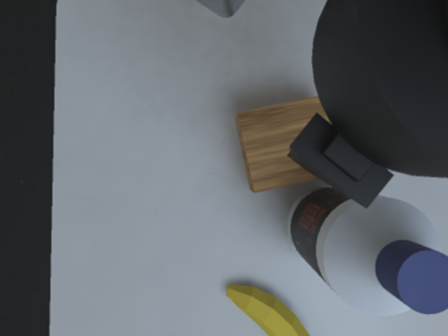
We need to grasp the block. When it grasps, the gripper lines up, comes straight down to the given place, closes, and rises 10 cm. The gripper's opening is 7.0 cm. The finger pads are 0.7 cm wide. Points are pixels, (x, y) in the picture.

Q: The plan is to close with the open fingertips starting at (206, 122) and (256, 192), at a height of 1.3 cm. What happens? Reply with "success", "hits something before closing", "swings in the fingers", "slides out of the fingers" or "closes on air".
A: slides out of the fingers
